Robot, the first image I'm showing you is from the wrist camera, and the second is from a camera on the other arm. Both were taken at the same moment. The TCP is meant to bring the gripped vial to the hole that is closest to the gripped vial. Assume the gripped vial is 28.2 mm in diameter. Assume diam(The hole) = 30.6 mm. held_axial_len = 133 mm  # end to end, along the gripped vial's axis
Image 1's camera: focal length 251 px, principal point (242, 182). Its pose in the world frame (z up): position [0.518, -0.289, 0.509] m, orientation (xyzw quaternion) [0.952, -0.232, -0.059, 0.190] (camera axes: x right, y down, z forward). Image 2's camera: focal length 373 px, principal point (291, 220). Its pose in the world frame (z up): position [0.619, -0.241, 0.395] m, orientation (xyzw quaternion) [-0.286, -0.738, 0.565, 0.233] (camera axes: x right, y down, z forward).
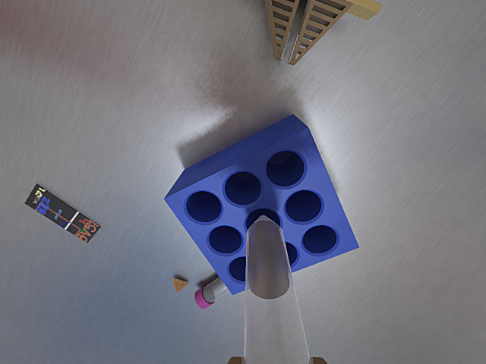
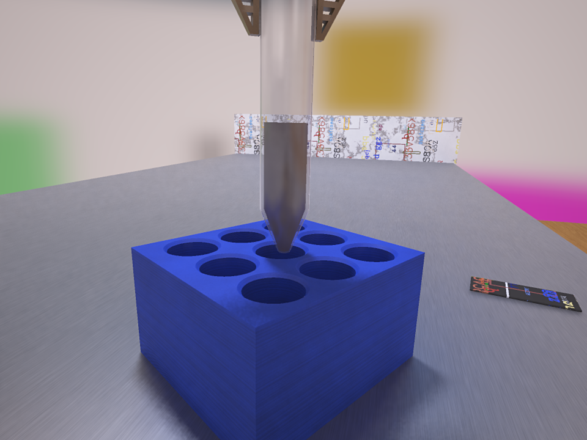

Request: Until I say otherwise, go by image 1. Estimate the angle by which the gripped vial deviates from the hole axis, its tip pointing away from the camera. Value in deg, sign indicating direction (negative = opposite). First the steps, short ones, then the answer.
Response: Tip at (263, 218)
50 mm back along its center line: (266, 257)
If it were straight, that would be at (266, 257)
The difference has a component of 0.0 px toward the camera
At about 1.19 px/mm, that's 0.0 / 1.19 = 0.0 mm
Its rear end leans asin(0.0 / 50) = 0° that way
=> 0

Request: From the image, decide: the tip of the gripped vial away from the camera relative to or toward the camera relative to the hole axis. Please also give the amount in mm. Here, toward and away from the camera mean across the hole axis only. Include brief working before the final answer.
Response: Image 1: tip at (263, 218), hole at (263, 225)
Image 2: tip at (283, 251), hole at (280, 249)
Let g be the gap along the axis, d the offset away from image 1's camera, and s the offset to the right in image 1
s ≈ 0.5 mm
In image 1 it looks -5.4 mm out along the axis: 0.54 g + 0.84 d = -5.4
In image 2 it looks -1.2 mm out along the axis: 0.94 g + 0.31 d - 0.12 s = -1.2
Solving: g = 1.2 mm, d = -7.2 mm
=> 7.2 mm toward
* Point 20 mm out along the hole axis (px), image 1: (264, 238)
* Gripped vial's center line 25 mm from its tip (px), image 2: (284, 210)
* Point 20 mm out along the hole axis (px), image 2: (280, 217)
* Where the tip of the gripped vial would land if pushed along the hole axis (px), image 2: (283, 253)
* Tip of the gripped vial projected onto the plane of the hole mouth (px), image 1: (263, 218)
